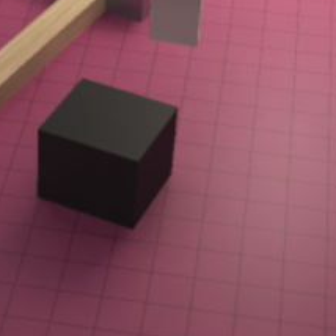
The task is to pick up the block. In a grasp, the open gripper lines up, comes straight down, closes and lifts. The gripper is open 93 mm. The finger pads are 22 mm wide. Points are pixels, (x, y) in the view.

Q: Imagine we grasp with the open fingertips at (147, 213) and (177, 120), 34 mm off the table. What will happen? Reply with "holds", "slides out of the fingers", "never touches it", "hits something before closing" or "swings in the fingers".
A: slides out of the fingers
